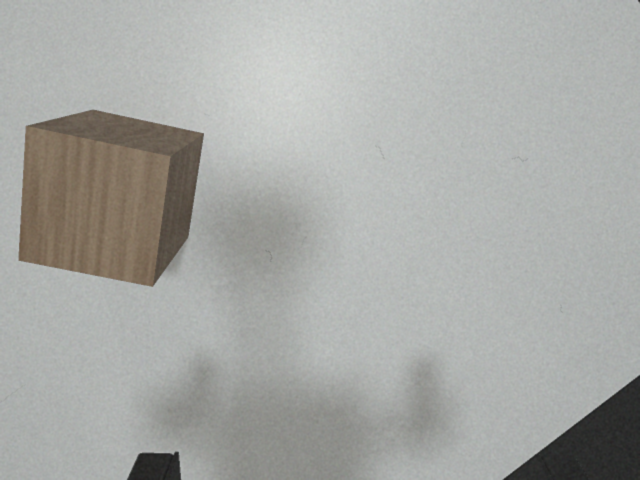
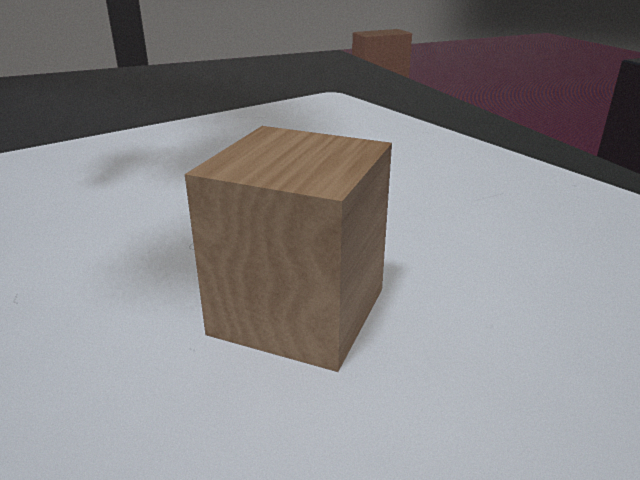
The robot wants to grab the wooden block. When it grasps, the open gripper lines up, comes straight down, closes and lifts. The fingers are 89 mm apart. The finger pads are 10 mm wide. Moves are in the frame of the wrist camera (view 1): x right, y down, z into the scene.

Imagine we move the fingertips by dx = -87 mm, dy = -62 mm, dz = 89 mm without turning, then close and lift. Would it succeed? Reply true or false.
true
